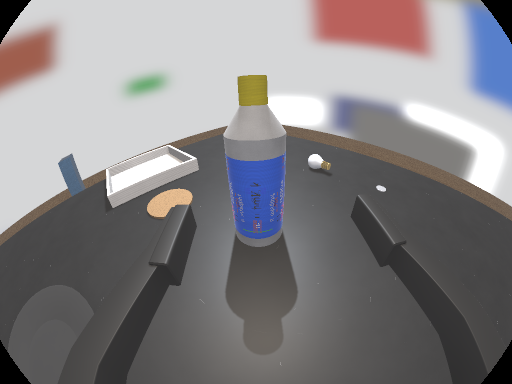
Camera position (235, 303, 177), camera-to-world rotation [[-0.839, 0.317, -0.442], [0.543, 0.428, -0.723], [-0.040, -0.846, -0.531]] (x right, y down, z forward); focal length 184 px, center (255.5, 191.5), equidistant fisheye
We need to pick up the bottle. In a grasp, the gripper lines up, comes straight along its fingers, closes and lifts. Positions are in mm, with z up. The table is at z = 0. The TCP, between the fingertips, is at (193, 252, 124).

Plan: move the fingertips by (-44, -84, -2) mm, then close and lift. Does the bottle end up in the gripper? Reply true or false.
false

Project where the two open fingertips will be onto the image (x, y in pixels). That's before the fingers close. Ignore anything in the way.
(214, 152) and (299, 148)

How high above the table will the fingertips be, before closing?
122 mm
